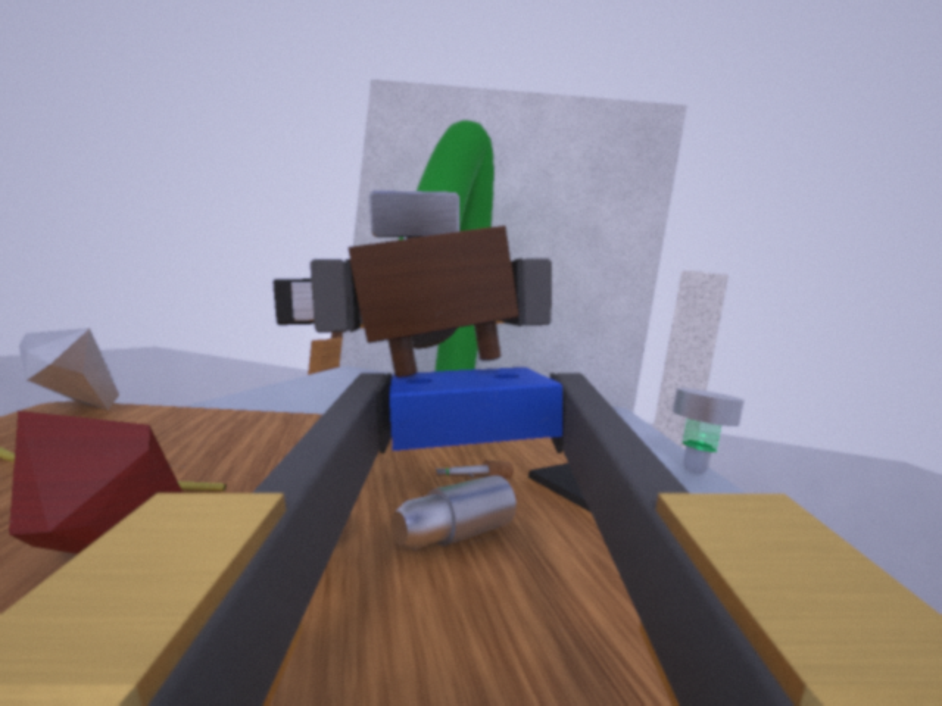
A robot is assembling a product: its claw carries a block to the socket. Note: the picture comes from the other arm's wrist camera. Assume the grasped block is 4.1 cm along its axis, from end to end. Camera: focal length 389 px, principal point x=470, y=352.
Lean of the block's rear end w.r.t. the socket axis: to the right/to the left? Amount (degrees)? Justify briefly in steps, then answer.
Leading end at x=449, y=366
30 mm back along its center line: x=433, y=275
If it were straight, that would be at x=446, y=274
The difference has a component of 12.8 px to the left
At about 3.12 px/mm, that's 12.8 / 3.12 = 4.1 mm
Its rear end leans asin(4.1 / 30) = 8° that way, so its leading end points to the right
Final answer: 8 degrees left

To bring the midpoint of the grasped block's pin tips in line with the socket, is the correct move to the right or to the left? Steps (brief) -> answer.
Leading end at x=449, y=366, socket at x=463, y=378
Gap along the axis ≈ 3.3 mm
Pushed straight in, it lands at x=449, y=376
Its miss has a component of 14.1 px to the left
Scale that way ≈ 3.05 px/mm
Offset = 14.1 / 3.05 = 4.6 mm
Final answer: Right

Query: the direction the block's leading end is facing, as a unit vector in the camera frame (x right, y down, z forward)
[0.16, 0.98, 0.15]

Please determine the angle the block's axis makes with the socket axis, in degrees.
8
